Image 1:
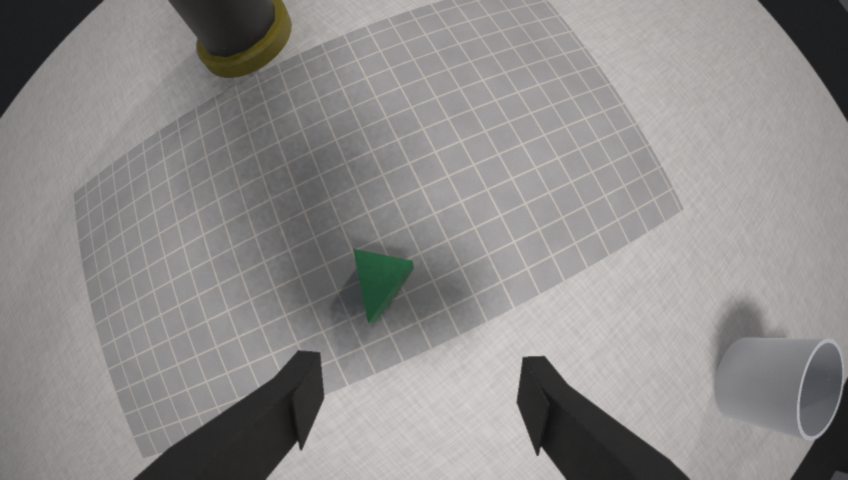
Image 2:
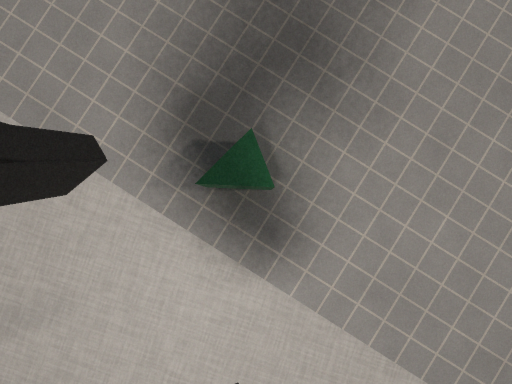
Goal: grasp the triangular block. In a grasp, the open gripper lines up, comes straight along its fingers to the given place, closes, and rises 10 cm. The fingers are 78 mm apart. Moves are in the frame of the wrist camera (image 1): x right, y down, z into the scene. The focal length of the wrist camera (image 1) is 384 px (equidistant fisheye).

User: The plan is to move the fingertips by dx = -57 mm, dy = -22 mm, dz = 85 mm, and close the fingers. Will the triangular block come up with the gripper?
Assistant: No
